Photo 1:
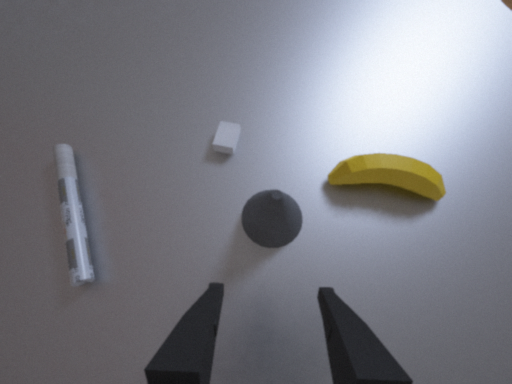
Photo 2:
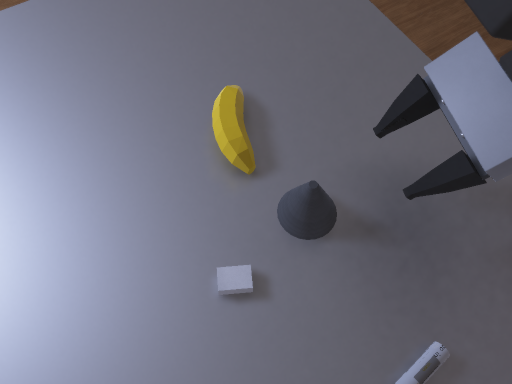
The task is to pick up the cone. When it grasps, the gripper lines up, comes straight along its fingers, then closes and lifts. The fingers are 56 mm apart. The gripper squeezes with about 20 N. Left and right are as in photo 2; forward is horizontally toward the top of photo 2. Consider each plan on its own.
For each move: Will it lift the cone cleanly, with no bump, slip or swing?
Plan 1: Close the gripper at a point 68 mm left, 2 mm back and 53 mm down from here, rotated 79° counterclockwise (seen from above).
No
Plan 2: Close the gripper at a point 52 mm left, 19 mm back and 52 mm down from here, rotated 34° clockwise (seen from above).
No
